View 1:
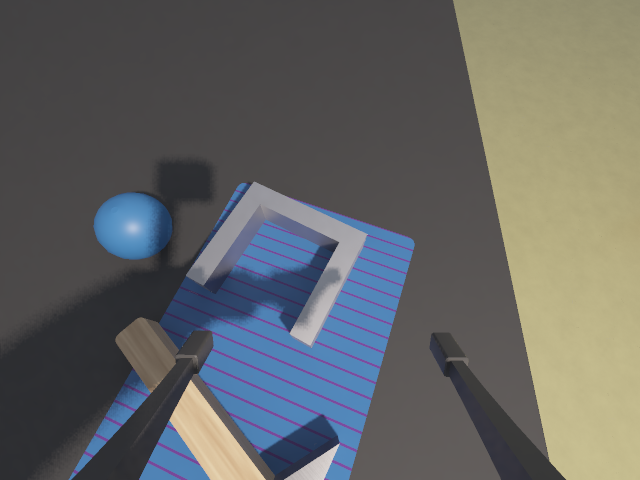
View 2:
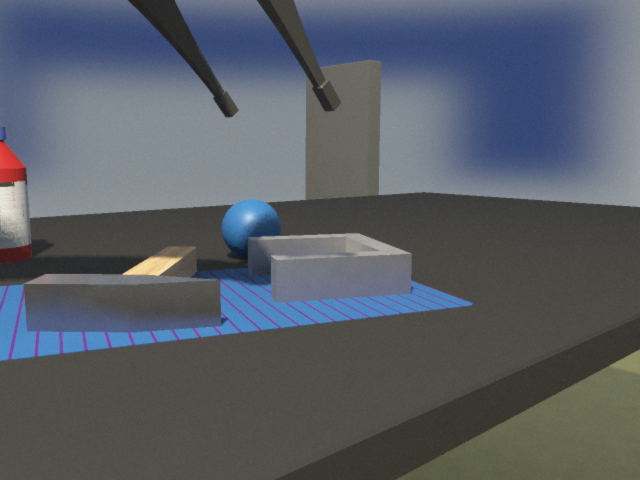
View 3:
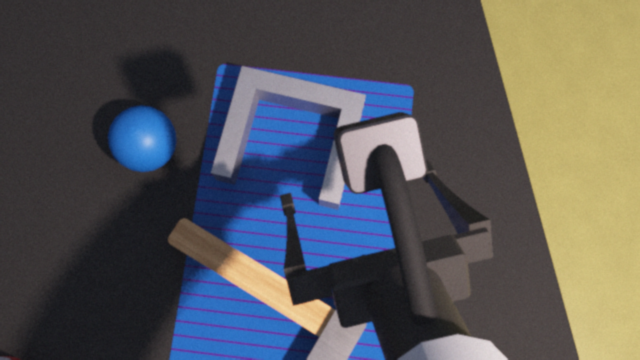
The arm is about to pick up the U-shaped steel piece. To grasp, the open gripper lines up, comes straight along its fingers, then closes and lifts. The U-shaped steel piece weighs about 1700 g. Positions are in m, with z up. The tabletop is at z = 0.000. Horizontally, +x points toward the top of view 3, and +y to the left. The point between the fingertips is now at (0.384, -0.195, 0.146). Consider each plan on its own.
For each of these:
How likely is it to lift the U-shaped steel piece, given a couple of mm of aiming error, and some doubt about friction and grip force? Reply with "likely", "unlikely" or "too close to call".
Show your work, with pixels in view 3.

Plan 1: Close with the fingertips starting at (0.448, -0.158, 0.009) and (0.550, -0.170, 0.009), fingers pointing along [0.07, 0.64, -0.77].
Open fingertips: (311, 149) and (322, 54)
Their height above the table: 0.009 m
Way in: a finger hits the U-shaped steel piece at (336, 146).
Answer: unlikely

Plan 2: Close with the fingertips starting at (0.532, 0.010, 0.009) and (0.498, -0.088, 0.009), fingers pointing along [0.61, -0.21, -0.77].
Open fingertips: (150, 71) and (243, 102)
Their height above the table: 0.009 m
Way in: a finger hits the U-shaped steel piece at (239, 119).
Answer: unlikely
